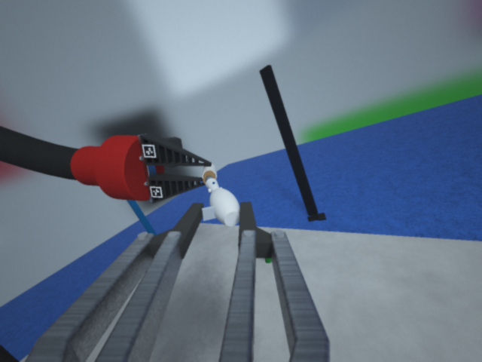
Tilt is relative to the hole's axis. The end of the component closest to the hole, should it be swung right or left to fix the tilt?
It should be swung right.
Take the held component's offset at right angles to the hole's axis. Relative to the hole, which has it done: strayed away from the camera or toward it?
toward
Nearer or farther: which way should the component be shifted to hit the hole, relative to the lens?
Farther
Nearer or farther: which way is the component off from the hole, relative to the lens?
Nearer
